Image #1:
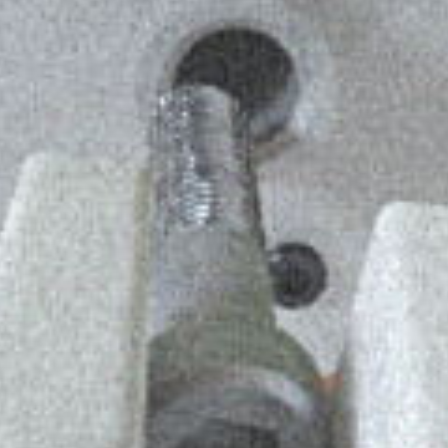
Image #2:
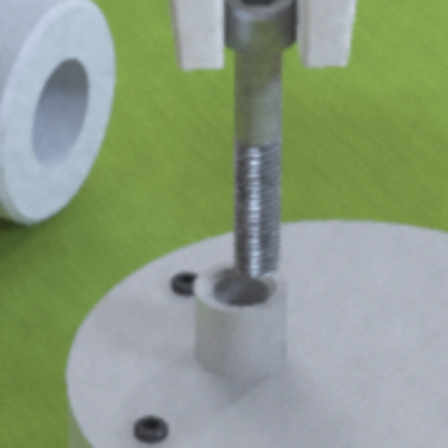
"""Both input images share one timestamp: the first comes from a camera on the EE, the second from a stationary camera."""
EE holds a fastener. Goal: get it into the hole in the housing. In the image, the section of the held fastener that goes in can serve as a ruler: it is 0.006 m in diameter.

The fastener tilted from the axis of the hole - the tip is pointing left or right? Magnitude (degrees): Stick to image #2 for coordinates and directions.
0.0 degrees
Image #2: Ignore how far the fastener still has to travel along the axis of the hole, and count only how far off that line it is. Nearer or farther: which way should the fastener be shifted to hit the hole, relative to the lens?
Nearer
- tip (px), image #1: [197, 131]
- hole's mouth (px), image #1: [236, 95]
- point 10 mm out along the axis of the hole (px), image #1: [245, 160]
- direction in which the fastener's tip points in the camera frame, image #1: [-0.04, -0.50, 0.86]
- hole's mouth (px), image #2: [240, 286]
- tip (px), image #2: [256, 266]
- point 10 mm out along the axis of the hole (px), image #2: [241, 220]
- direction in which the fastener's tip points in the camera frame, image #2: [0.08, 0.84, 0.54]
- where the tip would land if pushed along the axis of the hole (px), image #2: [256, 278]
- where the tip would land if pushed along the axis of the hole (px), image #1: [196, 120]
